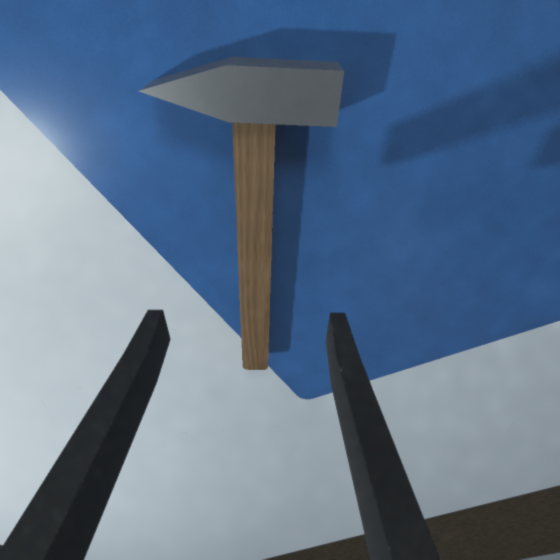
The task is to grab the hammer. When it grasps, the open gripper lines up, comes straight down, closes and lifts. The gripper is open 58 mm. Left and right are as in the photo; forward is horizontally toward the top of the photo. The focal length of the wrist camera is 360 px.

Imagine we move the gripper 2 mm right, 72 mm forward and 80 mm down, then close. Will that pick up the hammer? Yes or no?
No

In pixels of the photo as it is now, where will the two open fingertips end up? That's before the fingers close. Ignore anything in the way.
[186, 58] and [328, 61]

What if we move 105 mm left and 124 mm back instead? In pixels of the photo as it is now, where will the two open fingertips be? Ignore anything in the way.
[28, 472] and [128, 474]

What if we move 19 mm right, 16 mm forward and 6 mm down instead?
[217, 280] and [384, 283]

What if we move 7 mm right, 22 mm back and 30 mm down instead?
[208, 312] and [332, 314]

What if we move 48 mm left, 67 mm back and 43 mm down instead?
[124, 351] and [226, 353]
